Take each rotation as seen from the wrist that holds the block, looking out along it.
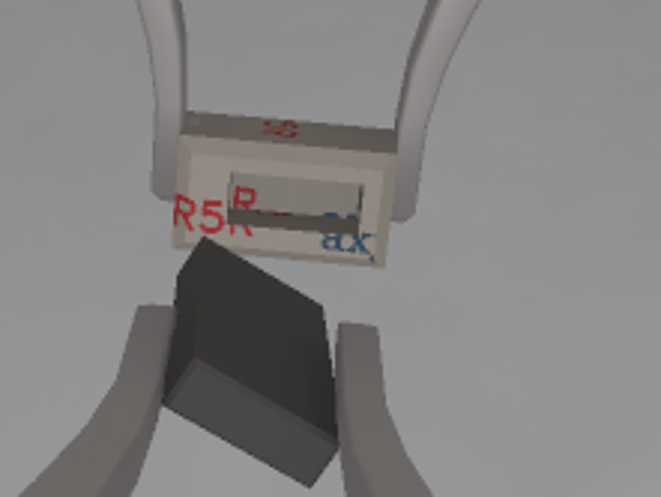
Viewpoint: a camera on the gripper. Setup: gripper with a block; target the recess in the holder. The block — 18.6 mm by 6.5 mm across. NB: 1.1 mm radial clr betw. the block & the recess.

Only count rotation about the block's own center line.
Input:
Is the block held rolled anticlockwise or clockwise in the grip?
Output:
clockwise
